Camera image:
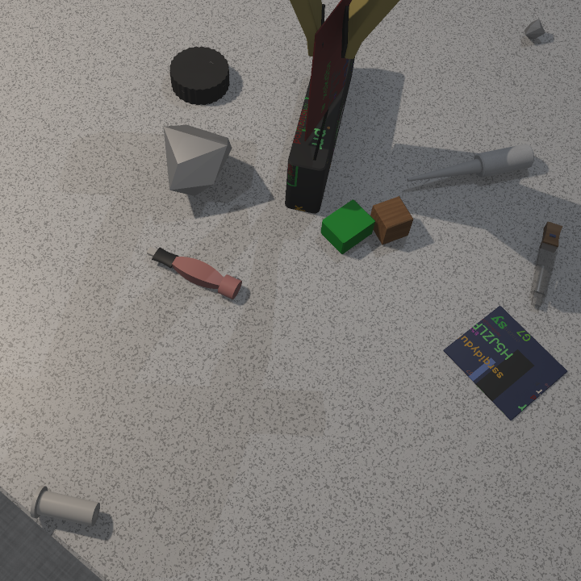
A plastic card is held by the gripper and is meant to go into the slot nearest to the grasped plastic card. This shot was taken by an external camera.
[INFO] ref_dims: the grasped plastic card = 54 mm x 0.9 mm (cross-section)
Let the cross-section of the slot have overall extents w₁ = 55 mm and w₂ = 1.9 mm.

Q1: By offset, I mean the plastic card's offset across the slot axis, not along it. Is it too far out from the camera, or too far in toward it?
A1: Too far out from the camera, 9 mm.
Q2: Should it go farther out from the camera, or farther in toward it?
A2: Farther in toward the camera, 9 mm.
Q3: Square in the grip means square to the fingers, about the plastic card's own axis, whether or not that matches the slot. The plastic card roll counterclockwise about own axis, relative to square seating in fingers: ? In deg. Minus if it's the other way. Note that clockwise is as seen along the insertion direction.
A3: -27
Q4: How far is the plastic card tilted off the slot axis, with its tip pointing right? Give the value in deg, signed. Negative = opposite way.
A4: 0
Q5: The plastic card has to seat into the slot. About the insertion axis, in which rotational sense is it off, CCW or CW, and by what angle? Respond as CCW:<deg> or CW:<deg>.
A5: CW:17
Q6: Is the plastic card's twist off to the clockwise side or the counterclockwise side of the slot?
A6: clockwise
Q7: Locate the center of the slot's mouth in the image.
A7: (322, 126)
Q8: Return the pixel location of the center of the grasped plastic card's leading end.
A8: (324, 113)
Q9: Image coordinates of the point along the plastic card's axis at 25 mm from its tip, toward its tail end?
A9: (328, 84)
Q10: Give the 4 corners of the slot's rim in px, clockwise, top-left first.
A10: (329, 95), (332, 96), (315, 160), (312, 159)
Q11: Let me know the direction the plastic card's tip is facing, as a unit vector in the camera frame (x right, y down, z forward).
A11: [-0.05, 0.48, 0.88]
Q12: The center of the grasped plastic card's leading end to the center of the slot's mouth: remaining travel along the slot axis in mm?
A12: 3 mm
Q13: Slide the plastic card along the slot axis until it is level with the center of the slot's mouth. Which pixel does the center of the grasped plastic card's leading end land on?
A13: (324, 116)
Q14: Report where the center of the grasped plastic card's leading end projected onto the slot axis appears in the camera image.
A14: (323, 123)
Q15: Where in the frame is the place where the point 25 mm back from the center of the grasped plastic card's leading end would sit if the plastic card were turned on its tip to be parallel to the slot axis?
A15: (328, 84)
